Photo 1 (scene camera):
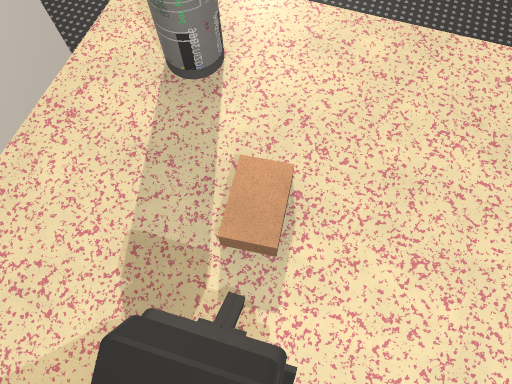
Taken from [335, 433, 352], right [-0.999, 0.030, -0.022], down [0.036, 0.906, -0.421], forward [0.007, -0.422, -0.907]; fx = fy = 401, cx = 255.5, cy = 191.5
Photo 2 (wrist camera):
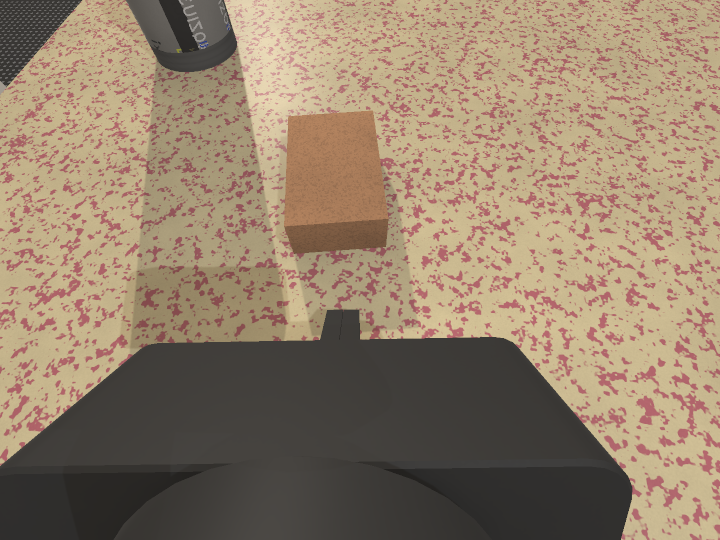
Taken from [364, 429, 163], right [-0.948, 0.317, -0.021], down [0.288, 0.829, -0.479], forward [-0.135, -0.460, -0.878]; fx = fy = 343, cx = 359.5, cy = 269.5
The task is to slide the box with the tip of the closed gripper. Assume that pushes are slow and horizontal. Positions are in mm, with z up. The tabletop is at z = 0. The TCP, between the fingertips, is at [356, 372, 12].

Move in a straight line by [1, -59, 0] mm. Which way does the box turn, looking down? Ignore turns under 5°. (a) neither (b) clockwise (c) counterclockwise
b

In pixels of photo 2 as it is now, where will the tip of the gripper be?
[310, 222]

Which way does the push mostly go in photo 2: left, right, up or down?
up

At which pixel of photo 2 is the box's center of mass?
[335, 179]

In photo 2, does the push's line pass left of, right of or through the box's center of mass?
Left of it

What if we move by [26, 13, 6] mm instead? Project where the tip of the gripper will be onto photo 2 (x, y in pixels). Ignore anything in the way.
[293, 359]
